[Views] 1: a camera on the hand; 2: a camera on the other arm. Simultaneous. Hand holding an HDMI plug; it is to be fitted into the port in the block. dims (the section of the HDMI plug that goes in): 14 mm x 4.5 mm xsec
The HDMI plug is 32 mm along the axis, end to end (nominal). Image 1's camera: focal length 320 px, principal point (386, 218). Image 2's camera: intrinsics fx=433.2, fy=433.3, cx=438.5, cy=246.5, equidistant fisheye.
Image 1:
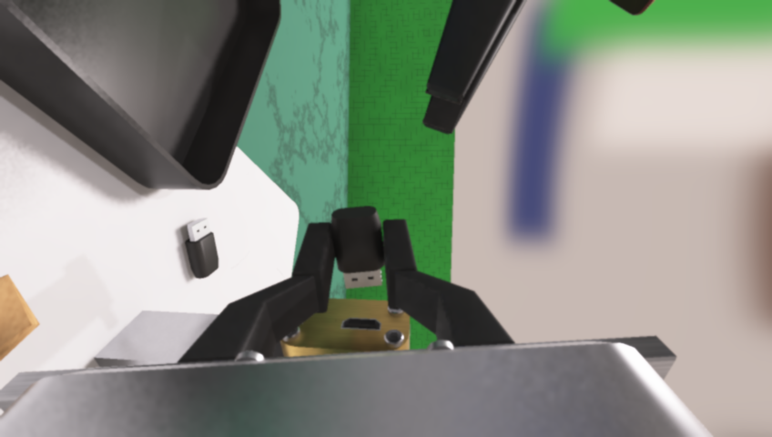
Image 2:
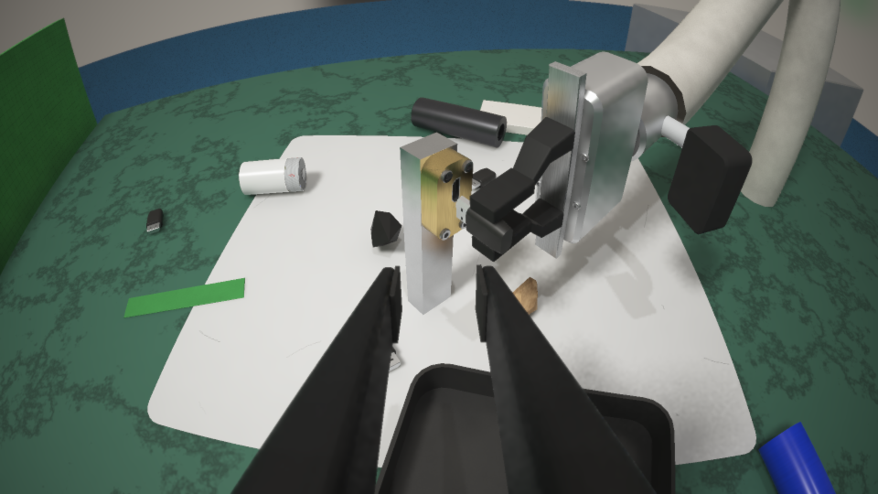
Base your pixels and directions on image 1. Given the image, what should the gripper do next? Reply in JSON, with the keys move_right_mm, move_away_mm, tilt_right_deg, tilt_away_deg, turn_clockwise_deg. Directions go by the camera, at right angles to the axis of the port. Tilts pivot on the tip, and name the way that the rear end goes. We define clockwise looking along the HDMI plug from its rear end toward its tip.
{"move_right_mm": -2.1, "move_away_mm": -9.0, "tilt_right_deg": 3, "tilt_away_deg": 1, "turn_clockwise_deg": 8}
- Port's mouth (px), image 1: (361, 323)
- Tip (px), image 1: (364, 283)
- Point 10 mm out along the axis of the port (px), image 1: (360, 304)
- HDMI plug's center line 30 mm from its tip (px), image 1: (354, 216)
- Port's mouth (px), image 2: (455, 190)
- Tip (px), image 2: (459, 207)
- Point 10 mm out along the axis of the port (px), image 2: (469, 199)
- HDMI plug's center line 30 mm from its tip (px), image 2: (503, 239)
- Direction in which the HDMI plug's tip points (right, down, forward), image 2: [-0.68, -0.54, 0.49]
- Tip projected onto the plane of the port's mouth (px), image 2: (442, 196)
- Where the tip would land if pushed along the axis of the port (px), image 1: (365, 306)
